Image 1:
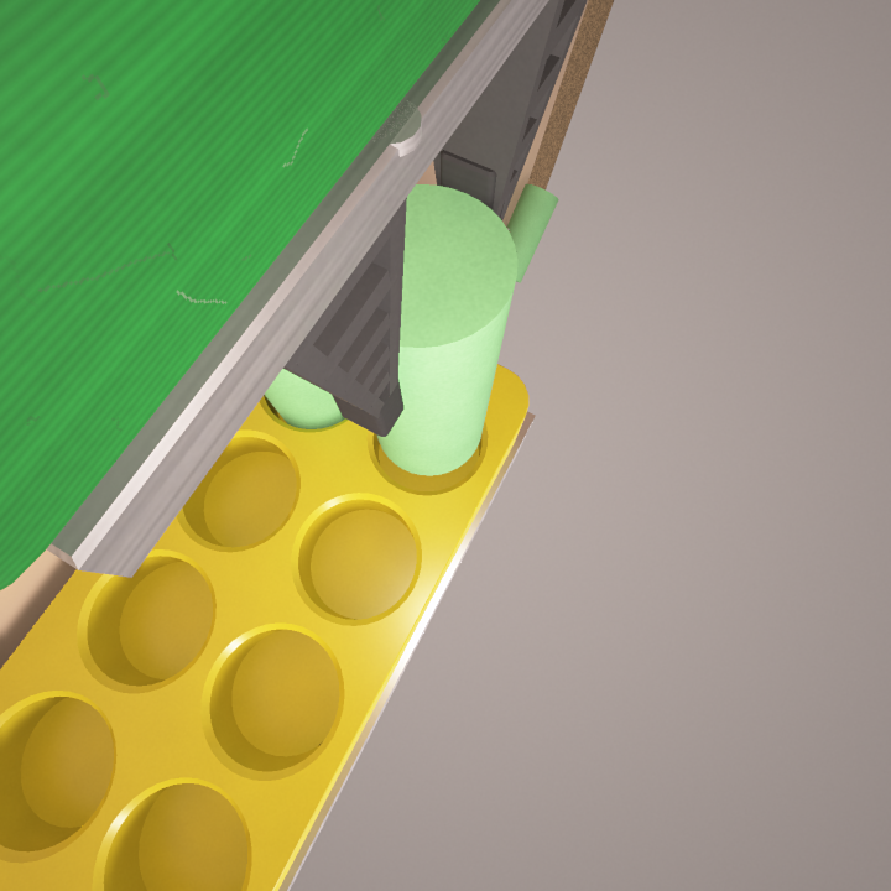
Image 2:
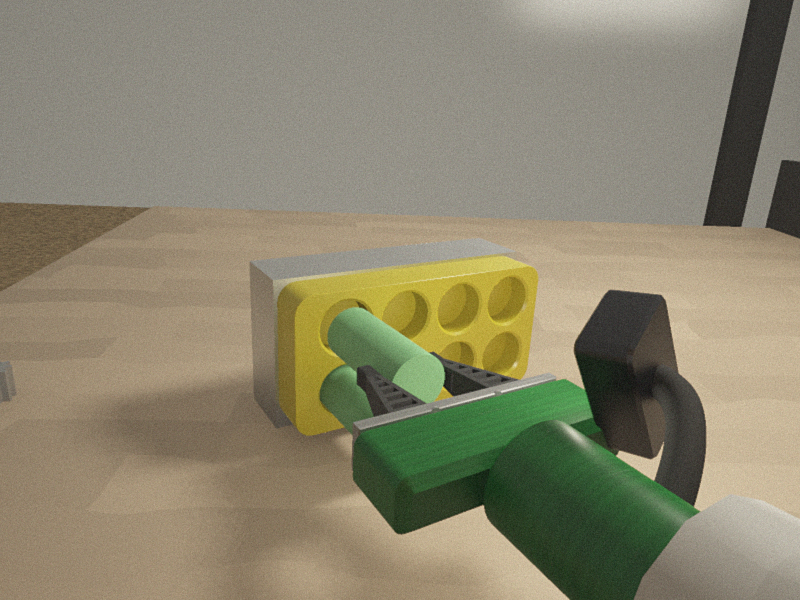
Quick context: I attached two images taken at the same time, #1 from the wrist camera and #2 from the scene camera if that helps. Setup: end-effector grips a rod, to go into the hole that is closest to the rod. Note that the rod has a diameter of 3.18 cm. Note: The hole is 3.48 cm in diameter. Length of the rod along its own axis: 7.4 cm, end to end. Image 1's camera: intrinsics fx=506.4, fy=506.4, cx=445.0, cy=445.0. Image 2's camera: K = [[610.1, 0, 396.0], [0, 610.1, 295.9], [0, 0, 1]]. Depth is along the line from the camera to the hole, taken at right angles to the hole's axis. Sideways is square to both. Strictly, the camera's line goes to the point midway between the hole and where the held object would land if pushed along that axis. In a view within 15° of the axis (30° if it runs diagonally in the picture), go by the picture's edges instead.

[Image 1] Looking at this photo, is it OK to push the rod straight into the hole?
Yes. It's lined up and straight, so push it straight in.
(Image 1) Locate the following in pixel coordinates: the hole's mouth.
(427, 436)
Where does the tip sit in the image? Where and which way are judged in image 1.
(429, 424)
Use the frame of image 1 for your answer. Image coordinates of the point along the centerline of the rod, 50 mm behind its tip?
(424, 337)
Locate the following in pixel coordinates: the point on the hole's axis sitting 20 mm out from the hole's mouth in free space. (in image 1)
(425, 412)
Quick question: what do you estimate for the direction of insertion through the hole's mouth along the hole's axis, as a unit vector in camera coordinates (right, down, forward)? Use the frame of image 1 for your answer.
[-0.01, 0.32, 0.95]
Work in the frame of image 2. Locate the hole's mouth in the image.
(347, 328)
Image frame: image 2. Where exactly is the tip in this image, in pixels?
(351, 332)
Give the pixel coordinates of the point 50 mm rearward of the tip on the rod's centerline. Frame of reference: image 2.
(394, 365)
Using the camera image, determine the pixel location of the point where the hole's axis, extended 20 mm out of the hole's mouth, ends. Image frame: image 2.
(362, 339)
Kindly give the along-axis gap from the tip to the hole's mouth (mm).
8.4 mm
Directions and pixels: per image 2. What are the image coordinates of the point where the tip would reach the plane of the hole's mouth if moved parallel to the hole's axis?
(345, 327)
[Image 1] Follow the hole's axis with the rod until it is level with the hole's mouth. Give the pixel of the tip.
(430, 434)
